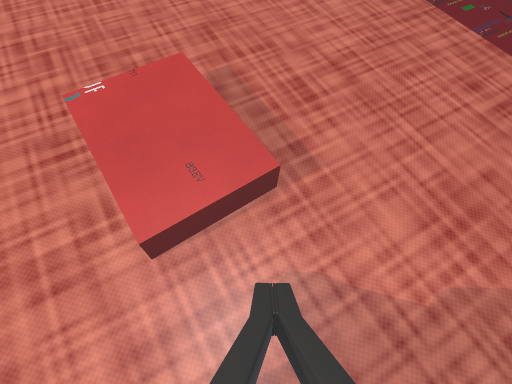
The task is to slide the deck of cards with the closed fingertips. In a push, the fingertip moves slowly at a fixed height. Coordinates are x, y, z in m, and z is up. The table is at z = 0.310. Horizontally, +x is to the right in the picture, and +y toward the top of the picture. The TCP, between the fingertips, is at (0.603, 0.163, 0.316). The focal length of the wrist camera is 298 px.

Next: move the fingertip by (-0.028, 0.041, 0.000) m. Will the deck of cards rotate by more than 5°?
No

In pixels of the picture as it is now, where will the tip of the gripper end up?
(205, 195)

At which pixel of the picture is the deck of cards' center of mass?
(169, 141)
